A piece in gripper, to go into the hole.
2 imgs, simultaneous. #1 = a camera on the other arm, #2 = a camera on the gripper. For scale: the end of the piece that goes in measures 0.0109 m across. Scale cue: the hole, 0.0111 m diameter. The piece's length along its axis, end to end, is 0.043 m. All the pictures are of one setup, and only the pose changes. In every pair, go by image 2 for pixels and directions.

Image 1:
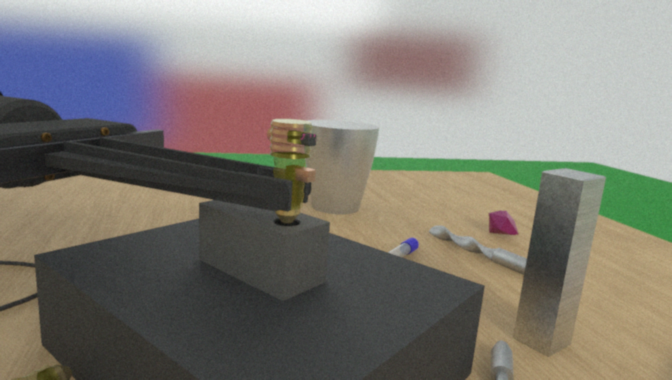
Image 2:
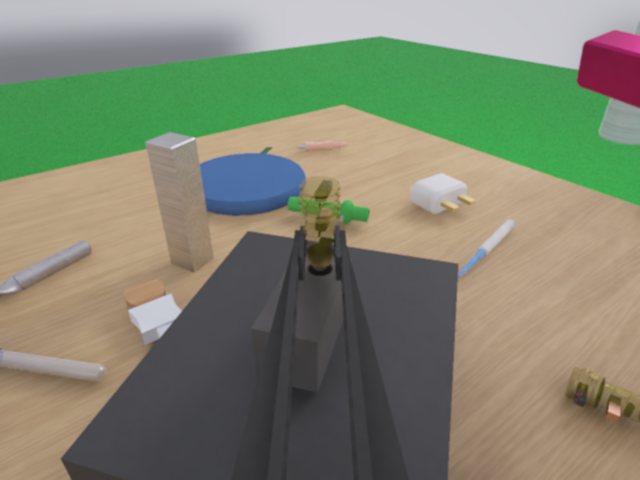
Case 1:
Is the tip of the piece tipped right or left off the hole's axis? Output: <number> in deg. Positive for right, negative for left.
0.0
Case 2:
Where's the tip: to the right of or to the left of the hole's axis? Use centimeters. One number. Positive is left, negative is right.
0.00
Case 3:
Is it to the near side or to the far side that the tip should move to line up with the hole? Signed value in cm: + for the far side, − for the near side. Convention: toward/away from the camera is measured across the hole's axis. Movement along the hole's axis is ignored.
0.00
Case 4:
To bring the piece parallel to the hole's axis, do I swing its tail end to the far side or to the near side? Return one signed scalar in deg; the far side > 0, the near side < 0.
0.0
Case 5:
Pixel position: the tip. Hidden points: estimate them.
[320, 268]
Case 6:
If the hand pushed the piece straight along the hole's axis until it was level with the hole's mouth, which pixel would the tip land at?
[320, 268]
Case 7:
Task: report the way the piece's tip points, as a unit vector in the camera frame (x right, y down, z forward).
[0.00, 0.85, 0.53]

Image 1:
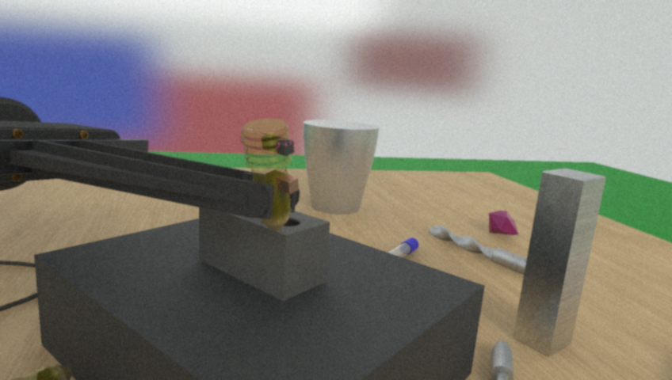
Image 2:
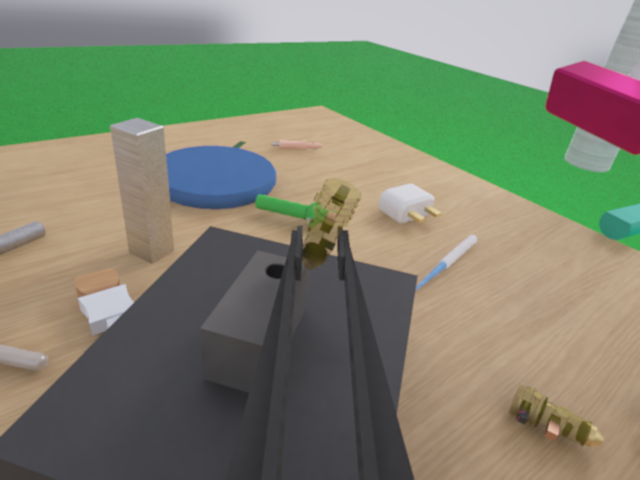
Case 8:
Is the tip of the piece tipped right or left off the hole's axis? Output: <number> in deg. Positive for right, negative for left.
-14.6
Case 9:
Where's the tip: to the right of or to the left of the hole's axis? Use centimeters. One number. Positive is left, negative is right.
-1.41
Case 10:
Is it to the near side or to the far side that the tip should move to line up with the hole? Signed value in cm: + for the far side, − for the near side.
-0.30
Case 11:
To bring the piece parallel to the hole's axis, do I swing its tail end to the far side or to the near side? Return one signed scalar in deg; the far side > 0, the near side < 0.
0.3
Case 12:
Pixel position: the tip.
[308, 266]
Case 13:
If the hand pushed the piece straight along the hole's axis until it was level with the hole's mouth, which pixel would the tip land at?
[308, 269]
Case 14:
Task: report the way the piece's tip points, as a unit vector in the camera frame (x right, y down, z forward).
[-0.35, 0.79, 0.51]

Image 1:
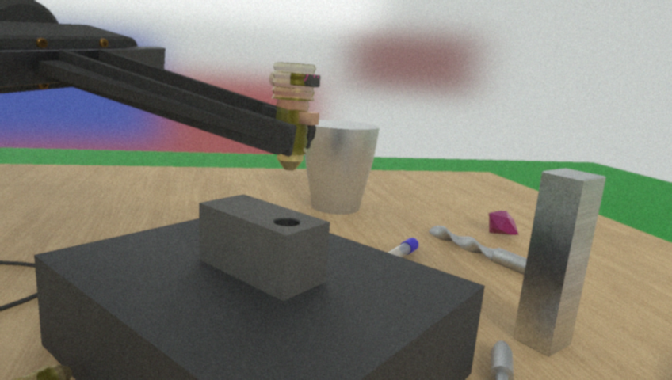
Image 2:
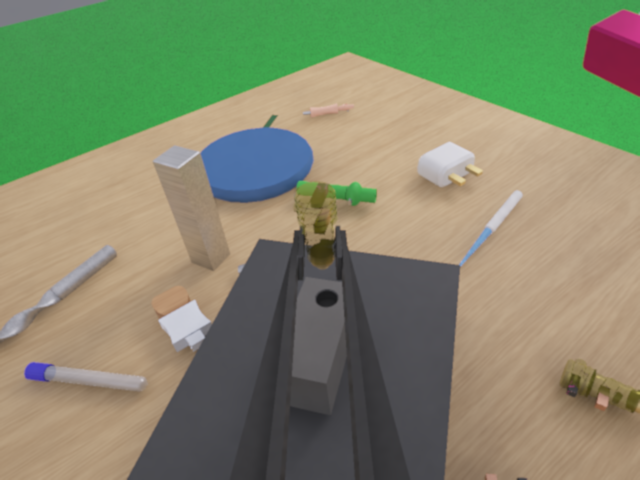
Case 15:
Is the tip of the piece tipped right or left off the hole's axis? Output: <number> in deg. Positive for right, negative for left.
0.2
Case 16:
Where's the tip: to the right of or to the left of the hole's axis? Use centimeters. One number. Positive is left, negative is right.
0.01
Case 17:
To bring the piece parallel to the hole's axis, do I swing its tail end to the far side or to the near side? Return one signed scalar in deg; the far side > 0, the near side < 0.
0.0
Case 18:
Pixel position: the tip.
[322, 266]
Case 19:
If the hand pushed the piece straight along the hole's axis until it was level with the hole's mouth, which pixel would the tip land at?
[326, 298]
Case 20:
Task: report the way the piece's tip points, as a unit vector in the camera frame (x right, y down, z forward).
[0.09, 0.74, 0.67]
